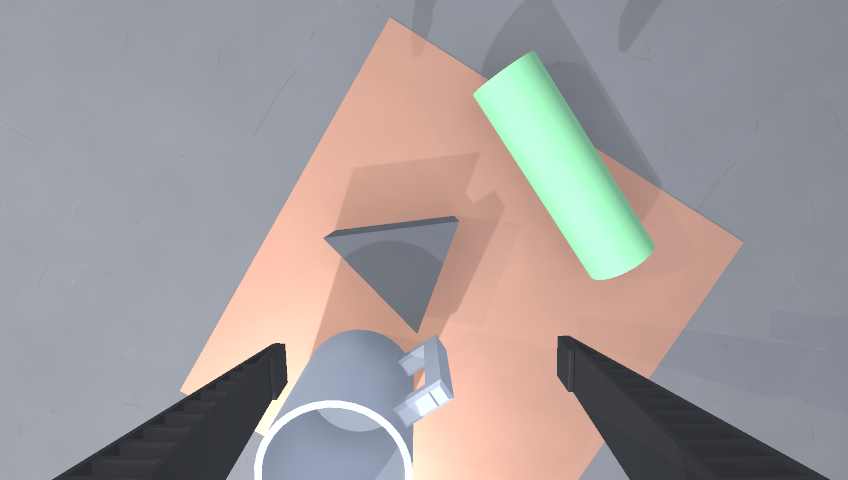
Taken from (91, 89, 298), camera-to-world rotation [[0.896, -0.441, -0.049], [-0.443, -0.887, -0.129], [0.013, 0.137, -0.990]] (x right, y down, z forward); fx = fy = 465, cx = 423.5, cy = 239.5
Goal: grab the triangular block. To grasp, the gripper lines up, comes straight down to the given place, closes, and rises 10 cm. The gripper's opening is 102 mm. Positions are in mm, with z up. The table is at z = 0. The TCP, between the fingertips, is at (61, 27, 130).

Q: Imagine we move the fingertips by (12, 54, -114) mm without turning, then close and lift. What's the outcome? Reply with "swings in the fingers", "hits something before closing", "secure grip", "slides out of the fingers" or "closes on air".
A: closes on air
